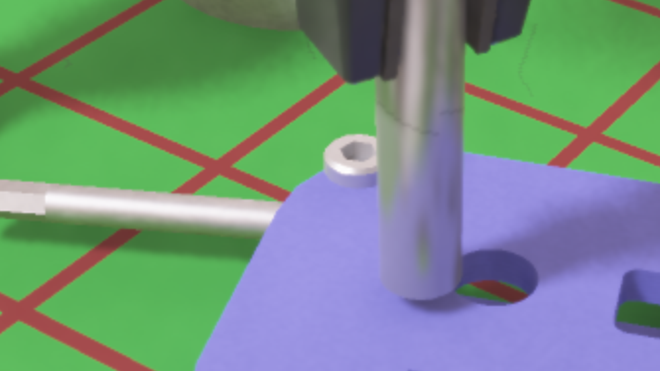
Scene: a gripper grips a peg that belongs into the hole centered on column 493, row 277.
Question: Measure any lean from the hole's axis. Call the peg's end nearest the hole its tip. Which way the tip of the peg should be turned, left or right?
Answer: It should be turned to the left.
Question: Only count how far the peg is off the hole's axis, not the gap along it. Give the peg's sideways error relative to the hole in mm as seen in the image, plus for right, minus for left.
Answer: -6.4 mm
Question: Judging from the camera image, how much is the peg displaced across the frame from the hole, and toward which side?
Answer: 6.4 mm toward the left
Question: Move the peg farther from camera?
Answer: Yes
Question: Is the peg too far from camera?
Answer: No
